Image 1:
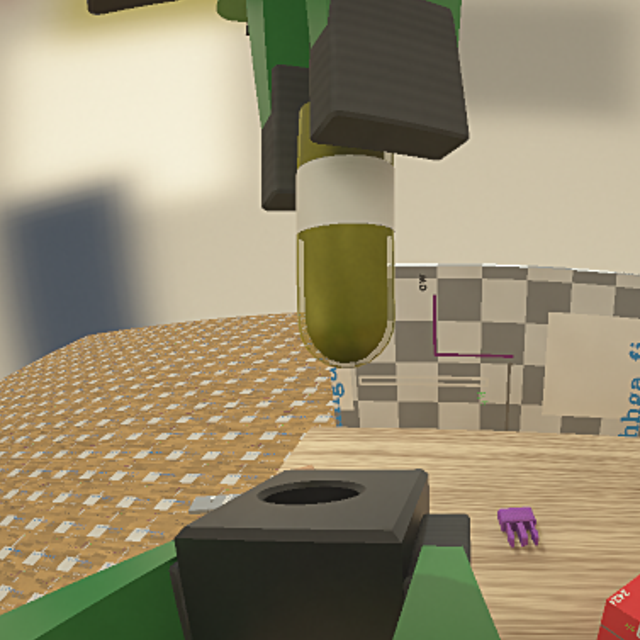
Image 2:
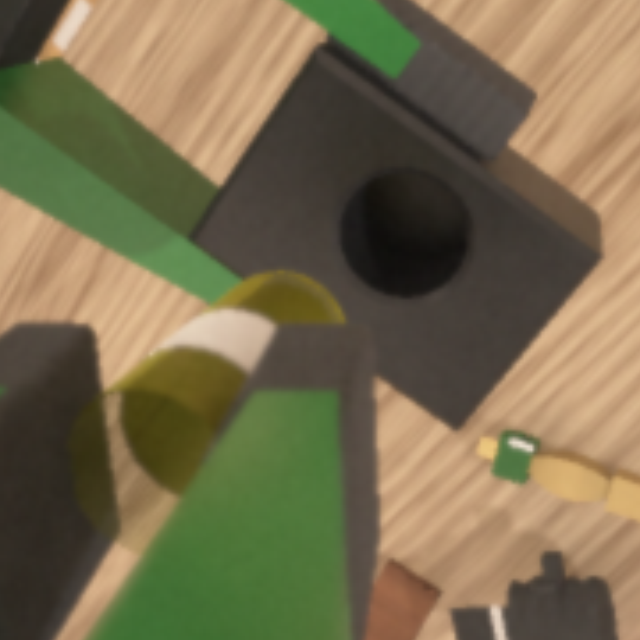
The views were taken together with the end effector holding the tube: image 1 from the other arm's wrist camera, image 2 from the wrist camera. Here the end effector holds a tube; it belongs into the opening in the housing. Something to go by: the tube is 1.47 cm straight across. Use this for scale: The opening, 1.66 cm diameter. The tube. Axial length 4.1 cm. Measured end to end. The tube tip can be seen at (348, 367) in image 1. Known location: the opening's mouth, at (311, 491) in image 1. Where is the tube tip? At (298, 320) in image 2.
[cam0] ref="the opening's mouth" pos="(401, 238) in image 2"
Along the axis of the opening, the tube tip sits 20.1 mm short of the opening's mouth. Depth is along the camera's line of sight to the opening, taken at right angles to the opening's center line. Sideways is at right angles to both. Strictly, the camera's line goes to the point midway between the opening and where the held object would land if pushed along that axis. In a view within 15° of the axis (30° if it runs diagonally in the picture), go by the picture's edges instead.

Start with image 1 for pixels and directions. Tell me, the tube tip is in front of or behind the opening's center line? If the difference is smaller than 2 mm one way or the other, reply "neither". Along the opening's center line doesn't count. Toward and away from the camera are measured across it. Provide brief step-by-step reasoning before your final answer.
Image 1: tip at (348, 367), opening at (311, 491)
Image 2: tip at (298, 320), opening at (401, 238)
Let g be the gap along the axis, d the offset away from image 1's camera, and s the offset to the right in image 1
s ≈ 6.7 mm
In image 1 it looks 18.1 mm out along the axis: 0.98 g + 0.21 d - 0.01 s = 18.1
In image 2 it looks -5.9 mm across the axis (right is positive): 0.99 d + 0.13 s = -5.9
Solving: g = 20.0 mm, d = -6.8 mm
So: in front
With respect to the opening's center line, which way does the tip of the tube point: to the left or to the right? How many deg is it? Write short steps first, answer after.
Tip at (348, 367)
30 mm back along its center line: (345, 176)
If it were straight, that would be at (351, 180)
The difference has a component of 6.2 px to the left
At about 6.52 px/mm, that's 6.2 / 6.52 = 1.0 mm
Its rear end leans asin(1.0 / 30) = 2° that way, so its tip points to the right
So: right, 2°
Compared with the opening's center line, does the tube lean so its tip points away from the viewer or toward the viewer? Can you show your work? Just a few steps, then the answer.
Tip at (348, 367)
30 mm back along its center line: (345, 176)
If it were straight, that would be at (351, 180)
The difference has a component of 4.7 px toward the viewer
At about 2.35 px/mm, that's 4.7 / 2.35 = 2.0 mm
Its rear end leans asin(2.0 / 30) = 4° that way, so its tip points away from the viewer
So: away
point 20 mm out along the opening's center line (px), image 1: (305, 370)
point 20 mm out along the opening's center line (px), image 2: (374, 289)
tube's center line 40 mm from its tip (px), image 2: (153, 471)
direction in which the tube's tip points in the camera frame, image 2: [0.15, -0.26, 0.95]
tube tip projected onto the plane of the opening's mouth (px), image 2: (335, 266)
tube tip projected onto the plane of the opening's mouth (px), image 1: (352, 497)
